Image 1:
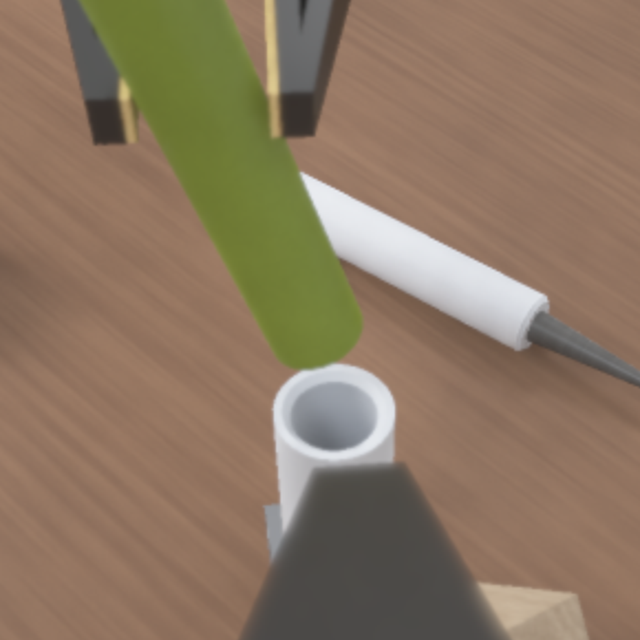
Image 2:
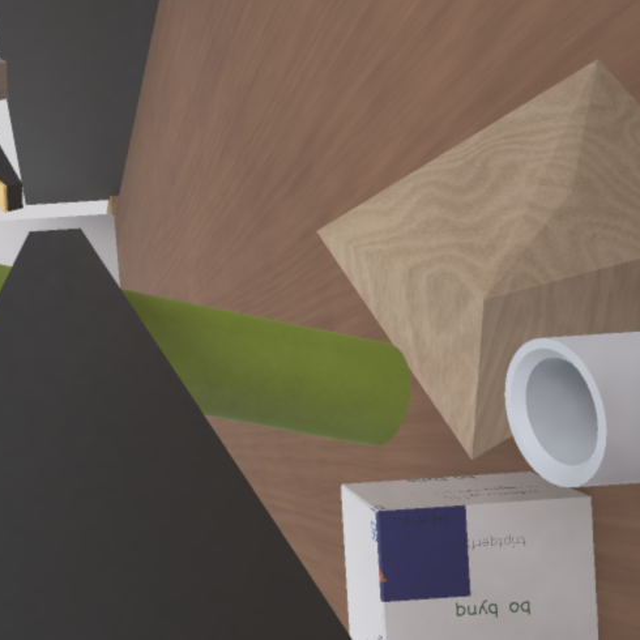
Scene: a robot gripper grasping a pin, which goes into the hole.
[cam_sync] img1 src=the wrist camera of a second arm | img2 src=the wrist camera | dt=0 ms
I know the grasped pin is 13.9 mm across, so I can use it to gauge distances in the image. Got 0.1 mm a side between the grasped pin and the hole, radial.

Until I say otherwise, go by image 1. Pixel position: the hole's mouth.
(334, 410)
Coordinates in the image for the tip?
(316, 331)
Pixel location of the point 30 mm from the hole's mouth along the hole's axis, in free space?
(331, 275)
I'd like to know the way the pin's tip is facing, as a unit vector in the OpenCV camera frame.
[0.27, 0.49, 0.83]
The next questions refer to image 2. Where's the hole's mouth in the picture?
(550, 411)
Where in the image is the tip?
(378, 394)
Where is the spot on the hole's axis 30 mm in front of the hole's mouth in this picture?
(324, 426)
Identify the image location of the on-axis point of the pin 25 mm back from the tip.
(200, 359)
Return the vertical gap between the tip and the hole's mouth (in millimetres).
22.0 mm
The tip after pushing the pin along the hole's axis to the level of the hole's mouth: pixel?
(541, 383)
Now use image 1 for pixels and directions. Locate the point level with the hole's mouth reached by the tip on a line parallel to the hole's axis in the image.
(320, 426)
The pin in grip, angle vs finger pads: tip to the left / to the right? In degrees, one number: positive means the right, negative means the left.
+16.3
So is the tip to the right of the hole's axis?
no
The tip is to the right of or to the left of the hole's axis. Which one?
left
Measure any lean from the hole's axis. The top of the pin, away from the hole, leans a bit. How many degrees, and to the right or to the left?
16.2° to the left
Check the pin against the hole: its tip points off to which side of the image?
Right
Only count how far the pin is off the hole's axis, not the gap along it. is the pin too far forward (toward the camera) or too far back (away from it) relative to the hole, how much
too far forward, 3.0 mm
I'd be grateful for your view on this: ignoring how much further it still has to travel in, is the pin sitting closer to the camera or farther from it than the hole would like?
closer
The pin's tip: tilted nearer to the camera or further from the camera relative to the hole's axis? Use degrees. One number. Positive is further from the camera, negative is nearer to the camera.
+2.3
